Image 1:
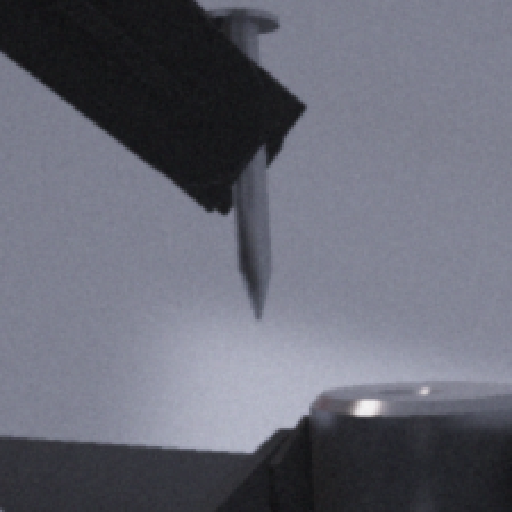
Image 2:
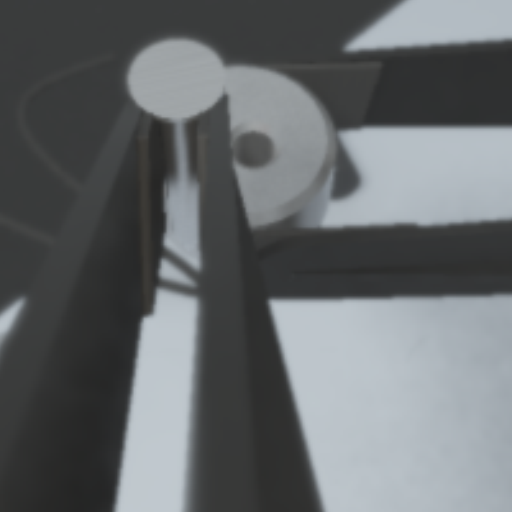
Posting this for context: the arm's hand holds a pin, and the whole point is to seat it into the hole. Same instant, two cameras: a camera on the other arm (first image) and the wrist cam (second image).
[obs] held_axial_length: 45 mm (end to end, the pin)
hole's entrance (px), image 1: (409, 391)
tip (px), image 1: (258, 321)
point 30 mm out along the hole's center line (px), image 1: (402, 183)
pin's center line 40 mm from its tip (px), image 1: (241, 55)
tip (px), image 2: (189, 248)
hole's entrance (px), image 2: (253, 145)
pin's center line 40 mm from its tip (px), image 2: (178, 102)
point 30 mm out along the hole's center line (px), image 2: (256, 40)
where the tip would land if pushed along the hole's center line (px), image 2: (191, 278)
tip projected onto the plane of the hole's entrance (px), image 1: (262, 387)

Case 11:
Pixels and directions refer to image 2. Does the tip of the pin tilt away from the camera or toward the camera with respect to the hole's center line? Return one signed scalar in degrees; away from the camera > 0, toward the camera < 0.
0

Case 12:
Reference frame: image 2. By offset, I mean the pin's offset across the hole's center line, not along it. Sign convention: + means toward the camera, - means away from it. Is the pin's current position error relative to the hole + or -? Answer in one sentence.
The error is +.

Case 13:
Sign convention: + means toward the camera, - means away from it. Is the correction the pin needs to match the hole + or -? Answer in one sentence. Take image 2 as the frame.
The correction is -.

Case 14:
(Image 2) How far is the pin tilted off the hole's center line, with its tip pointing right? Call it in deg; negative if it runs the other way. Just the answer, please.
0
